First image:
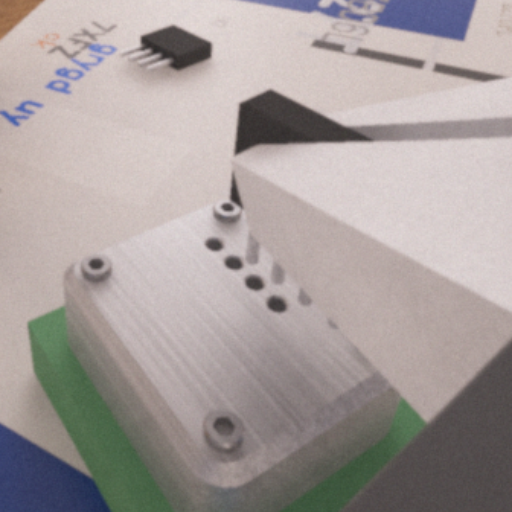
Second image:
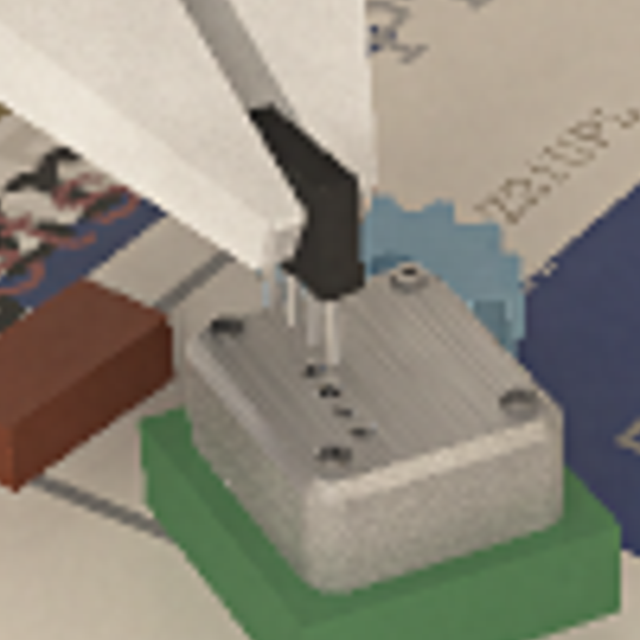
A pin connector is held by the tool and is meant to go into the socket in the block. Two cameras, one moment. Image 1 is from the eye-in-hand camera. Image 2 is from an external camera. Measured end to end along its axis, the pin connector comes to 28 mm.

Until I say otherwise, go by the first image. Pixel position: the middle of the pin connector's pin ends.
(290, 290)
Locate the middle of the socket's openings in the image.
(244, 272)
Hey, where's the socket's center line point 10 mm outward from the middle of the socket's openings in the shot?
(250, 225)
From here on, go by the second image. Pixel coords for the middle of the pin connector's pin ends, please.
(303, 331)
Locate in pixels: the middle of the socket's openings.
(337, 399)
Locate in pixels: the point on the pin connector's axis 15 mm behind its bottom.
(298, 234)
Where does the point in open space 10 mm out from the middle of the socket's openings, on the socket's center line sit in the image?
(334, 335)
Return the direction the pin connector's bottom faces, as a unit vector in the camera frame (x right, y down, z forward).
[0.00, 0.73, 0.69]
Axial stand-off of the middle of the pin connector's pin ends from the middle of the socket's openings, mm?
4.8 mm
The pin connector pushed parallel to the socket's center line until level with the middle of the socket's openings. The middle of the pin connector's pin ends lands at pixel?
(305, 362)
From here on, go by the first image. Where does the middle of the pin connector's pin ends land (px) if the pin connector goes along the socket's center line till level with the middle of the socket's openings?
(286, 312)
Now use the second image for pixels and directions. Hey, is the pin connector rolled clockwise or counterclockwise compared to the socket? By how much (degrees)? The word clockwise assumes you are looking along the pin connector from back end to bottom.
6.4° counterclockwise
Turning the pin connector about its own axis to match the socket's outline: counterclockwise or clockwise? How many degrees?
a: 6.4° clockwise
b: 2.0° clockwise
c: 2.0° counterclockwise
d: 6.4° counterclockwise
a
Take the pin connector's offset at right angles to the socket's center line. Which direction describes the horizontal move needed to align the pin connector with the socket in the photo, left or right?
Right
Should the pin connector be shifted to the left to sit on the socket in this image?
No
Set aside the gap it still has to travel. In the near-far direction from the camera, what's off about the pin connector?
It's too far from the camera.
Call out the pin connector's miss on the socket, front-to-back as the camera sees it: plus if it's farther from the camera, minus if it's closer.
+8.8 mm
